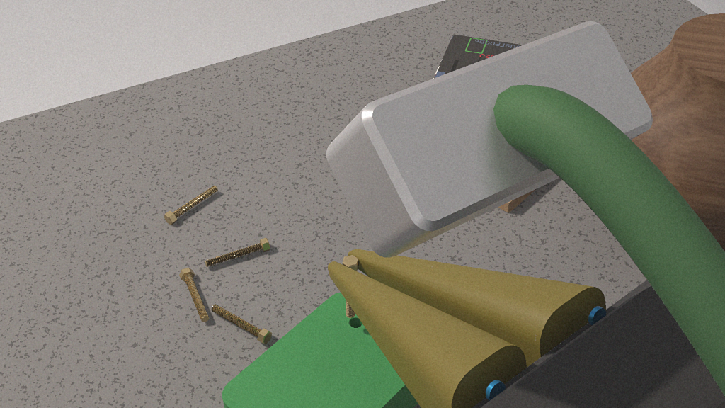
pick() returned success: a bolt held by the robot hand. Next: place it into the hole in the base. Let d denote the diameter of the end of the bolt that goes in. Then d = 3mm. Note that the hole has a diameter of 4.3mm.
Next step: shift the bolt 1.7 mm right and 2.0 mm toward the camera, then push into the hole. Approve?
Not yet. That move goes the wrong way. Shift the bolt 1.7 mm right and 2.0 mm away from the camera. Then push it straight in.
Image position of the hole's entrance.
[355, 322]
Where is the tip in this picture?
[350, 315]
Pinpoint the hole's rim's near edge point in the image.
[356, 327]
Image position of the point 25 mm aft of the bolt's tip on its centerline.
[350, 260]
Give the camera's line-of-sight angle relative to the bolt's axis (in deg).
41°
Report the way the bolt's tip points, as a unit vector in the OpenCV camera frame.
[-0.01, 0.75, 0.66]
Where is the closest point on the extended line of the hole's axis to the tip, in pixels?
[355, 309]
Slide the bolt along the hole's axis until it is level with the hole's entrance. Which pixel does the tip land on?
[351, 327]
